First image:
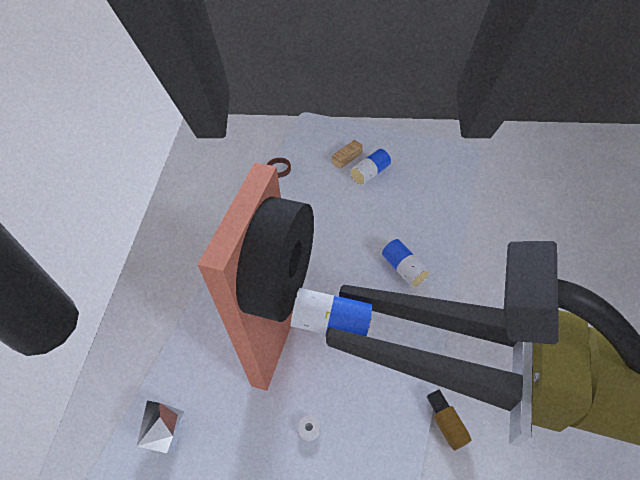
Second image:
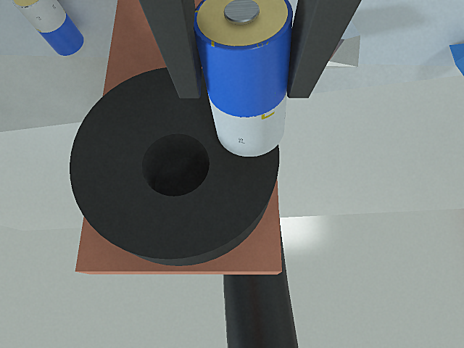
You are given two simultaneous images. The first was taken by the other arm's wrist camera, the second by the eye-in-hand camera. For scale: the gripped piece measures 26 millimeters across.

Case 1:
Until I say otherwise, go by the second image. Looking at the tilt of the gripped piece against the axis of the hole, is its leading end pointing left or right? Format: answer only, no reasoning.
right
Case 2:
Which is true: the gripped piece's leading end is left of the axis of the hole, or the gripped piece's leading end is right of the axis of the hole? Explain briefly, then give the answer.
Leading end at (250, 128), hole at (175, 163)
Gap along the axis ≈ 8.7 mm
Pushed straight in, it lands at (249, 138)
Its miss has a component of 76.2 px right
Scale that way ≈ 2.47 px/mm
Offset = 76.2 / 2.47 = 30.9 mm
=> right
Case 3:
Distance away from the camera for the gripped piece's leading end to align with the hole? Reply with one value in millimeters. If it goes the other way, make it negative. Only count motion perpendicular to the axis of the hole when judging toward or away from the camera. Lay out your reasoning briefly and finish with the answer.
The second image: leading end at (250, 128), hole at (175, 163)
The first image: leading end at (294, 306), hole at (295, 259)
Let g be the gap along the axis, d the offset away from the second image's camera, and s the offset to the right in the second image
s ≈ 30.8 mm
In the second image it looks 2.1 mm out along the axis: 0.41 g + 0.88 d - 0.25 s = 2.1
In the first image it looks 6.9 mm out along the axis: 0.97 g + 0.22 d - 0.1 s = 6.9
Solving: g = 8.7 mm, d = 7.1 mm
=> -7.1
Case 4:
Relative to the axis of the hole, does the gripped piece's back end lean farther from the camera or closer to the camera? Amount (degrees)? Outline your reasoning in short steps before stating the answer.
Leading end at (250, 128)
50 mm back along its center line: (241, 13)
If it were straight, that would be at (260, 32)
The difference has a component of 22.5 px farther from the camera
At about 3.12 px/mm, that's 22.5 / 3.12 = 7.2 mm
Its back end leans asin(7.2 / 50) = 8° that way, so its leading end points closer to the camera
=> farther, 8°
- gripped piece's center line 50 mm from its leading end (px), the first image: (367, 323)
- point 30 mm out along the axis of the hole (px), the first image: (337, 269)
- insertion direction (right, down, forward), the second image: [0.00, 0.35, 0.94]
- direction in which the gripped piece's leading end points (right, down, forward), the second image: [0.09, 0.47, 0.88]
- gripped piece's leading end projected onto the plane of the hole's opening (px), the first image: (282, 303)
